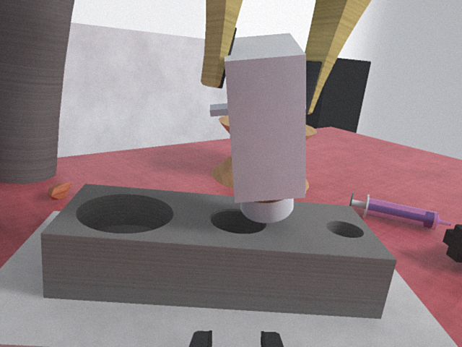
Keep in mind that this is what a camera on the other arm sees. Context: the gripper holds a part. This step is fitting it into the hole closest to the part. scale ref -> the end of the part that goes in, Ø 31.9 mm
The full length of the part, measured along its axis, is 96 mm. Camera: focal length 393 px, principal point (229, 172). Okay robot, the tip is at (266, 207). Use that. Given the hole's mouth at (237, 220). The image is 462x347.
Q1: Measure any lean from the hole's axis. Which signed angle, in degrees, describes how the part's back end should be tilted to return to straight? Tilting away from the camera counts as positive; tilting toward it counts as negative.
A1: +14°
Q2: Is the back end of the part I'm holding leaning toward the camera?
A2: Yes.
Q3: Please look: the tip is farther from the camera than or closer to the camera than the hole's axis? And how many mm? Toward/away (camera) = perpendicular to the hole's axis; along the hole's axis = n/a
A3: Farther, 5.6 mm
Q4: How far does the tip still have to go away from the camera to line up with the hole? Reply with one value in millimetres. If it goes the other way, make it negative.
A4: -5.6
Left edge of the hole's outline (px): (211, 216)
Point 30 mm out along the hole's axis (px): (243, 173)
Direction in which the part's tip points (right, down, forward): [0.08, 0.86, 0.51]
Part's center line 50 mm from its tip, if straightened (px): (278, 126)
